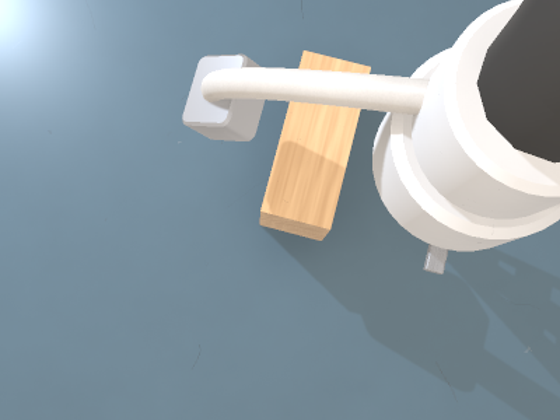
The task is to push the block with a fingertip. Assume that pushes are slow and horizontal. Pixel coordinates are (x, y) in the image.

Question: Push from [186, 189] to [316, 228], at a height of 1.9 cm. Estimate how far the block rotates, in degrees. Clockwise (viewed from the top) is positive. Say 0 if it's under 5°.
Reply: -36
